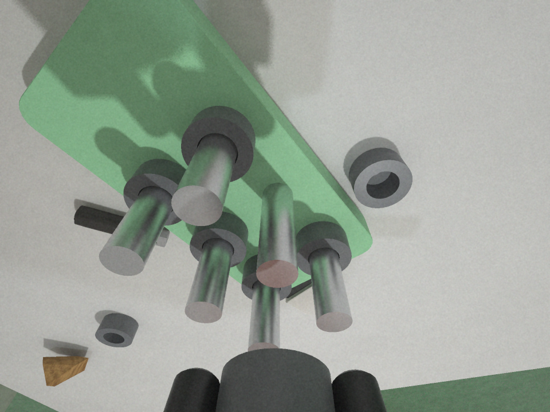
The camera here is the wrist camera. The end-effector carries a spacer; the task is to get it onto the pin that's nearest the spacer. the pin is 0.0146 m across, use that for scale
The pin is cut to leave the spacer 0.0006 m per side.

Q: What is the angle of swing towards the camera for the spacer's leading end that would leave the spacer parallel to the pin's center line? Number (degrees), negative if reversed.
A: 1

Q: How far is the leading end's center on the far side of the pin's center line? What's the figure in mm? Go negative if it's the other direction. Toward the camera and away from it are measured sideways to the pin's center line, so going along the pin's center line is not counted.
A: 0.3

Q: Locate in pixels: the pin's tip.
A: x=277, y=274

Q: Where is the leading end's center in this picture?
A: x=276, y=376

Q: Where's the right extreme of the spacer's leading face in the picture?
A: x=330, y=377

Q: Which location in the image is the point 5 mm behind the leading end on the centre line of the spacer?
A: x=275, y=397

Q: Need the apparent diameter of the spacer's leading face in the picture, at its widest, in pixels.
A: 108 px

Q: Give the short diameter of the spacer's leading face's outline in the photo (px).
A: 51 px

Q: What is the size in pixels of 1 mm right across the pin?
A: 2.9

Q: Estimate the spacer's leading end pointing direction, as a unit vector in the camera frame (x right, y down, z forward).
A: [0.02, -0.58, 0.81]

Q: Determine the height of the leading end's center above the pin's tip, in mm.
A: 33.1 mm

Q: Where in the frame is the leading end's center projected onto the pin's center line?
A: x=276, y=375
